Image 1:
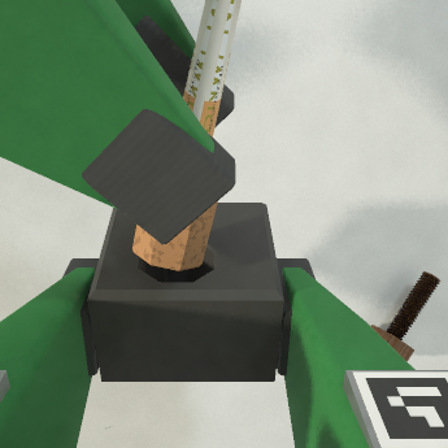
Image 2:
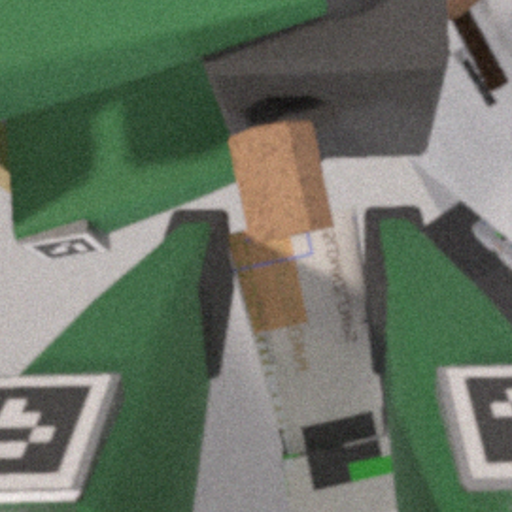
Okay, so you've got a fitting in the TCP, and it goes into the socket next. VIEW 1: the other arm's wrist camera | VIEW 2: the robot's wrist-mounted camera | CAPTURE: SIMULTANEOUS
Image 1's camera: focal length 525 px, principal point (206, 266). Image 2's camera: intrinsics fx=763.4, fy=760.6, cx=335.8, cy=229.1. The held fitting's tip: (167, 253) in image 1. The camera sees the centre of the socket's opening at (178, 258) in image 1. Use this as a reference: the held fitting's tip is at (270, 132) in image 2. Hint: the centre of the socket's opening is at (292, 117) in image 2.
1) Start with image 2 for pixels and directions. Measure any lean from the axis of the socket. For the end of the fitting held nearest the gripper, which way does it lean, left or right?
right
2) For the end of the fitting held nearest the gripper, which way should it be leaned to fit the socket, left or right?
left
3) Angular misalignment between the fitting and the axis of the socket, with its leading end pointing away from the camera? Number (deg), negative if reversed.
-12.3
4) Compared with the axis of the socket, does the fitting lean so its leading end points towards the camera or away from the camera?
Towards
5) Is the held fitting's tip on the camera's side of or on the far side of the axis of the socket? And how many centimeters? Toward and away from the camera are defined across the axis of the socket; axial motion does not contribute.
0.18 cm to the camera's side
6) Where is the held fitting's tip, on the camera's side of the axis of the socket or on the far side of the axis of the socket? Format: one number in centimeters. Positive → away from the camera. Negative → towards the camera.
-0.18
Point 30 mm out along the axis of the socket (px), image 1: (173, 143)
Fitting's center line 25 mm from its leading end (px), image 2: (297, 258)
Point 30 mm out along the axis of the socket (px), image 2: (292, 263)
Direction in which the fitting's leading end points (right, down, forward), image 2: [-0.21, -0.98, 0.05]
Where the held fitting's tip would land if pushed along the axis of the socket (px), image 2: (270, 113)
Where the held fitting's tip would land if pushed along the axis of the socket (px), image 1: (168, 267)
